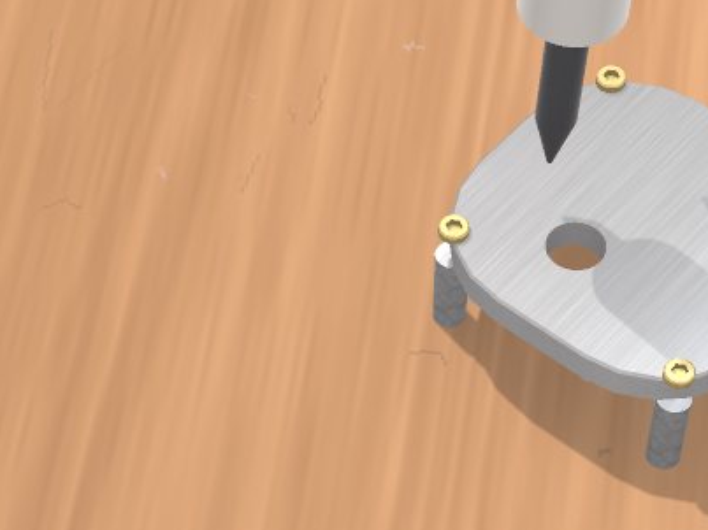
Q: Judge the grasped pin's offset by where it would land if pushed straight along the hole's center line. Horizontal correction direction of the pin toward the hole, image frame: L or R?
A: R
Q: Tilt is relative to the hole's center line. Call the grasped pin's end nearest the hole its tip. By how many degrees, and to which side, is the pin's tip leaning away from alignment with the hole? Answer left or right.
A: 2 degrees, left
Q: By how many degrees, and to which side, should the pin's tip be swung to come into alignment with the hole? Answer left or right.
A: 2 degrees, right
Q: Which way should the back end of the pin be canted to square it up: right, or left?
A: It should be canted left.
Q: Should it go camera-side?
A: Yes.
